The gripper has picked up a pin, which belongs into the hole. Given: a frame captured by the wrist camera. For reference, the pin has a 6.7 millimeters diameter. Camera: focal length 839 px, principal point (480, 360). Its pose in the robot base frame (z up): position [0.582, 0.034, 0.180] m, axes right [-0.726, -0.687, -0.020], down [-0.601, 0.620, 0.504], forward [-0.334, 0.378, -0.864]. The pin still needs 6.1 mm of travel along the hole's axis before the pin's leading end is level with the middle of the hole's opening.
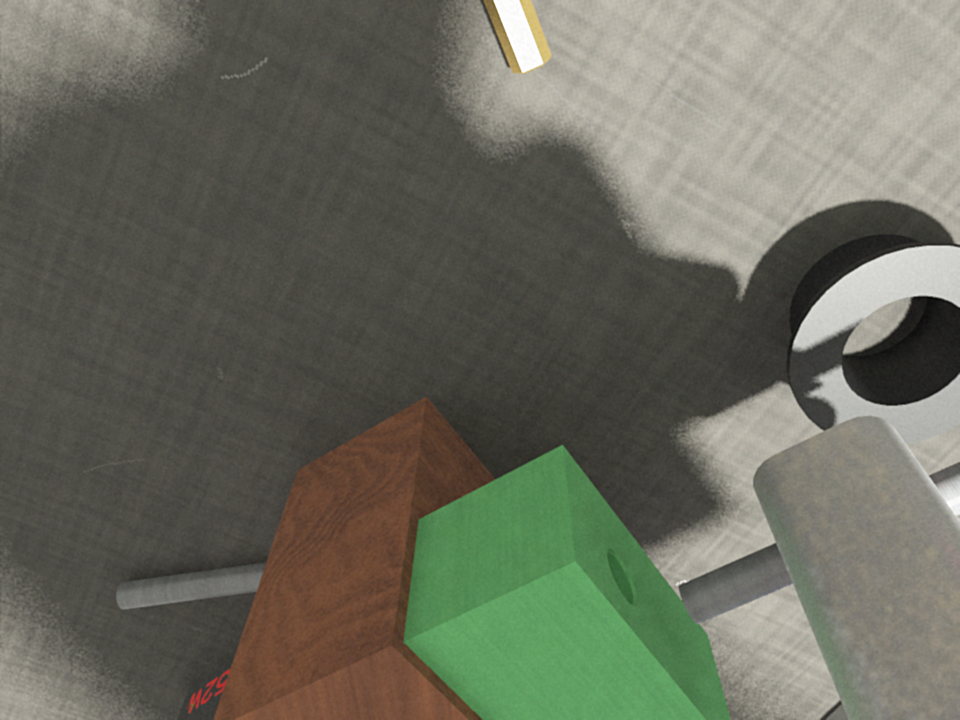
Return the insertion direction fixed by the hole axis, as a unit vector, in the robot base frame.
[0.22, 0.98, 0.00]
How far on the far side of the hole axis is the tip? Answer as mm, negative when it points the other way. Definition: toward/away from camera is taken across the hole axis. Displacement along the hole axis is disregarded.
8.0
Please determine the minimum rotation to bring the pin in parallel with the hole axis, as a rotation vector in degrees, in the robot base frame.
[0, 0, 0]
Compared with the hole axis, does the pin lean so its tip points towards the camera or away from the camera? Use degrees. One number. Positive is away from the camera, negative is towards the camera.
0
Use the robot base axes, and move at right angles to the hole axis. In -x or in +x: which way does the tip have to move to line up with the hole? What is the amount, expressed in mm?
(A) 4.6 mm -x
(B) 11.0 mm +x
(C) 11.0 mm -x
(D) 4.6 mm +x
B
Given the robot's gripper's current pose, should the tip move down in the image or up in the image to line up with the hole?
Up
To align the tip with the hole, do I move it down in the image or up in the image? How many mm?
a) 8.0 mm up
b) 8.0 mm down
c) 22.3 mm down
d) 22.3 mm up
a
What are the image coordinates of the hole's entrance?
(622, 577)
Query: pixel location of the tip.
(688, 604)
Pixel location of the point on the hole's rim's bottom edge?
(634, 603)
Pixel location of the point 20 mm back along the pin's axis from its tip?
(803, 555)
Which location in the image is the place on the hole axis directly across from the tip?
(656, 561)
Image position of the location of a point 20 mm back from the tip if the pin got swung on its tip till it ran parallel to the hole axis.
(803, 555)
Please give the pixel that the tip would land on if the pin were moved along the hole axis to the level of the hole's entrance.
(655, 618)
